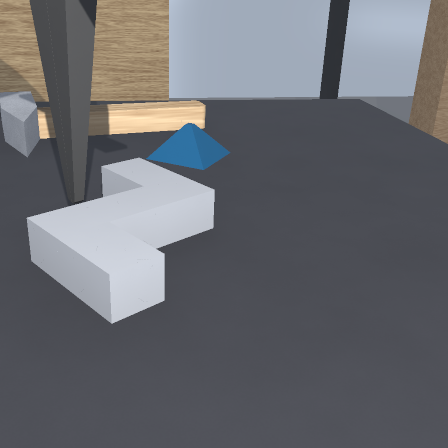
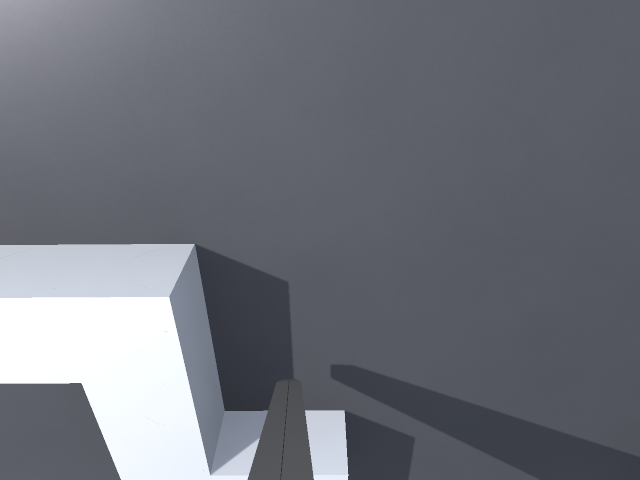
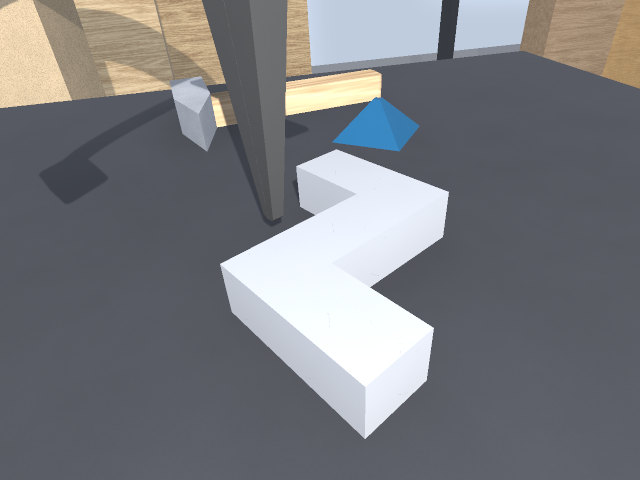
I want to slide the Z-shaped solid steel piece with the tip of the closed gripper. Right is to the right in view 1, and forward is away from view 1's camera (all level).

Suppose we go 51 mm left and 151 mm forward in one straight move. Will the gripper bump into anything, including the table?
No
